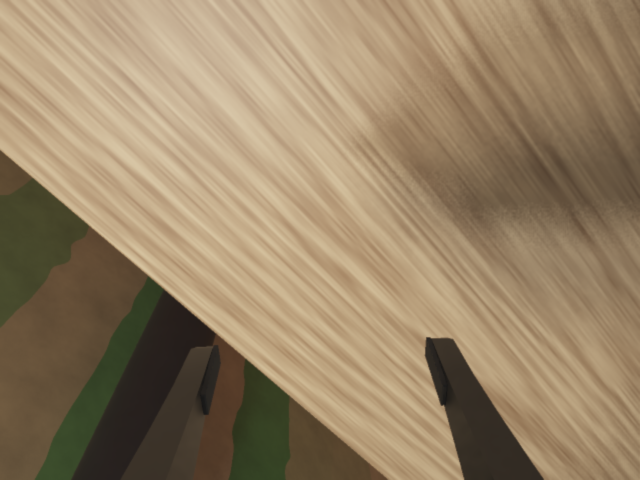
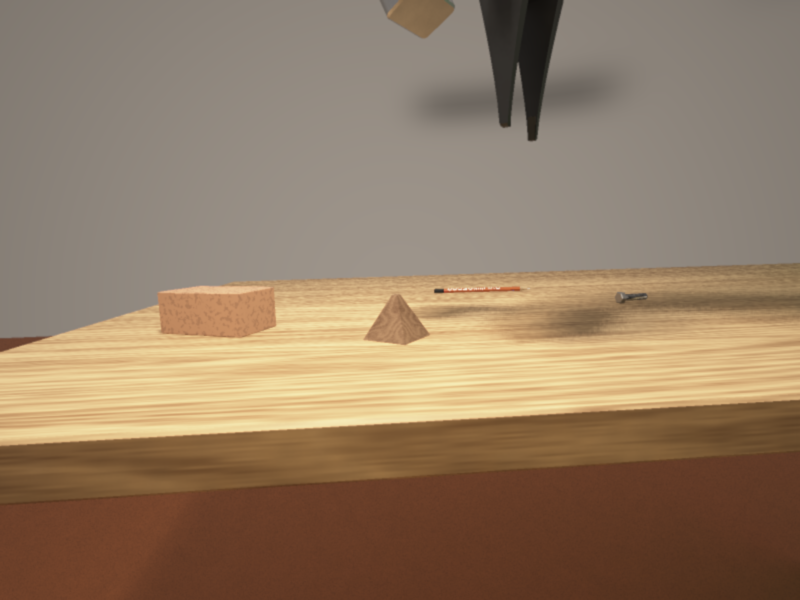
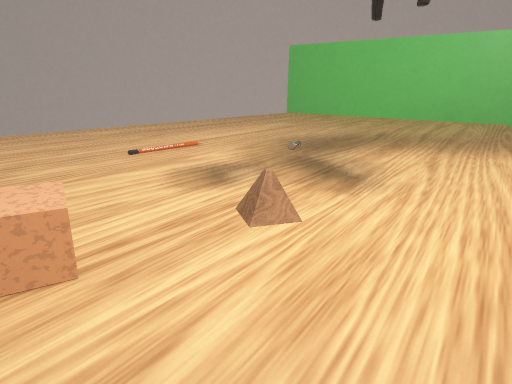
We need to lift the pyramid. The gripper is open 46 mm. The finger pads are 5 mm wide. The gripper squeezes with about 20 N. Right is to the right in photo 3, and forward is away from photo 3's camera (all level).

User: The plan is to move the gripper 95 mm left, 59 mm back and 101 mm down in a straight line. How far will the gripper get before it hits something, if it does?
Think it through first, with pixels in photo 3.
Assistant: Path of the gripper's tip: [397, 13] to [268, 162]
Height above the table: 147 mm to 46 mm
Nothing is in the way.
Answer: All the way
